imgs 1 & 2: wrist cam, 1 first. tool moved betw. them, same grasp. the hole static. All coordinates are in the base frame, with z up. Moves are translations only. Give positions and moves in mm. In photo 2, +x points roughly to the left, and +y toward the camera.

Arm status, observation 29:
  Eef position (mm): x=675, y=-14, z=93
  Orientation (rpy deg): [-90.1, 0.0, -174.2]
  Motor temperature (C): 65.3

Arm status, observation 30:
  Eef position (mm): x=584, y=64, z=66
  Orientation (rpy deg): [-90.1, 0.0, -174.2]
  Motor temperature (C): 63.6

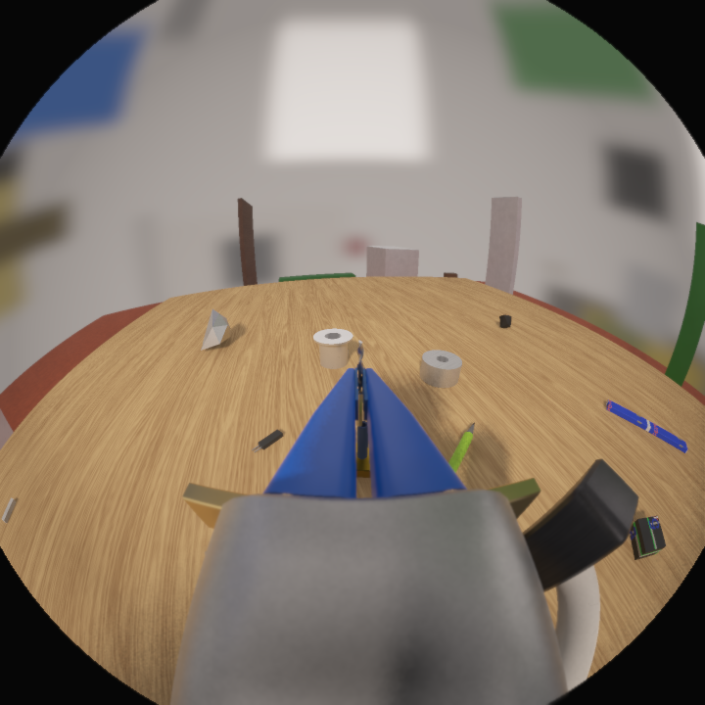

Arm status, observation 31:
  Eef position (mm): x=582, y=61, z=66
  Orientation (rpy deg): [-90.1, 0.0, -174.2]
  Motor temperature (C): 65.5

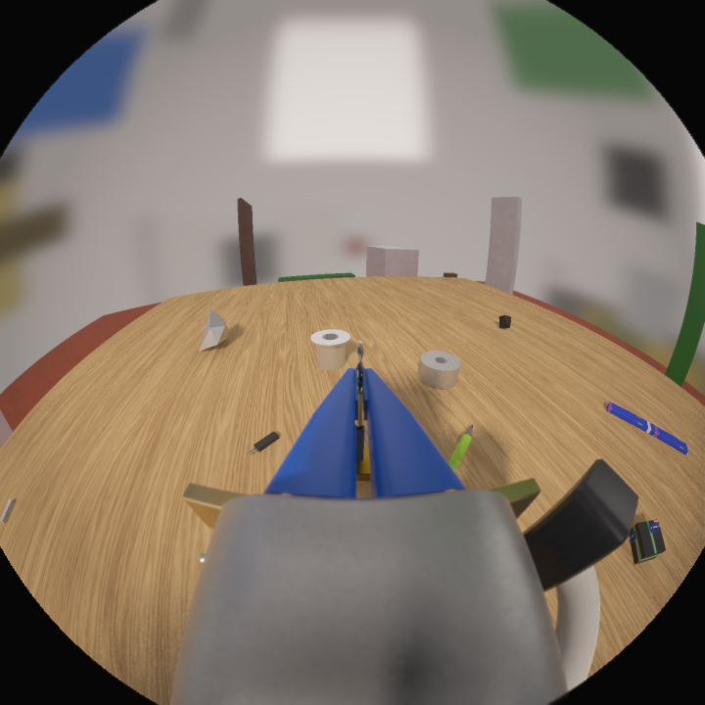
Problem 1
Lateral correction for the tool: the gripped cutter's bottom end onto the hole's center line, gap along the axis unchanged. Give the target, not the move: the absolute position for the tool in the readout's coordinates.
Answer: x=582, y=61, z=66

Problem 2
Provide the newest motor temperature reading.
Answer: 65.5 C

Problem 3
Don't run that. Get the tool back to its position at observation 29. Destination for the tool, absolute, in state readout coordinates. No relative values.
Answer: x=675, y=-14, z=93
